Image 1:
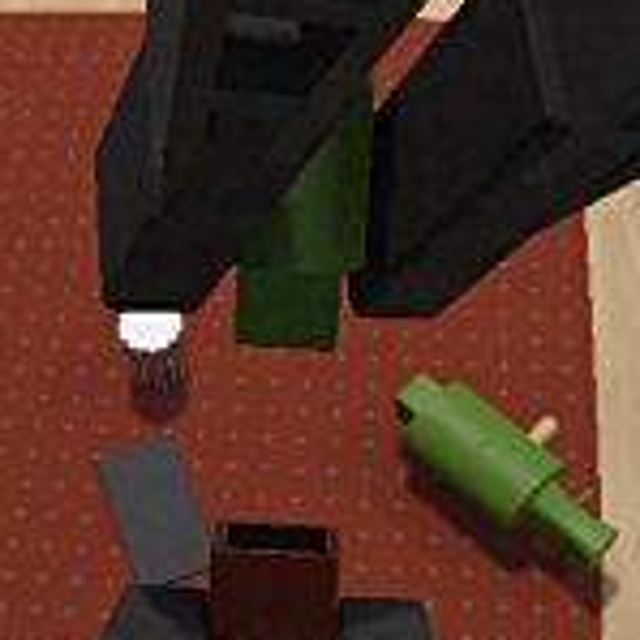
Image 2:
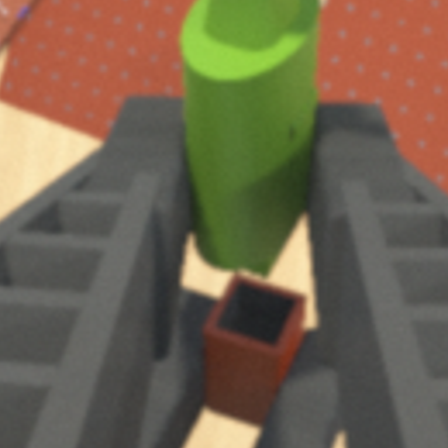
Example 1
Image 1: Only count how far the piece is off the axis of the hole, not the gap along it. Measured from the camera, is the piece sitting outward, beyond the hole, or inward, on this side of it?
Inward
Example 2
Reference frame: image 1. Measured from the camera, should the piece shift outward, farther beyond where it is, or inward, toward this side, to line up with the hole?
Outward
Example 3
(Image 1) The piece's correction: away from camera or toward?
Away from the camera.
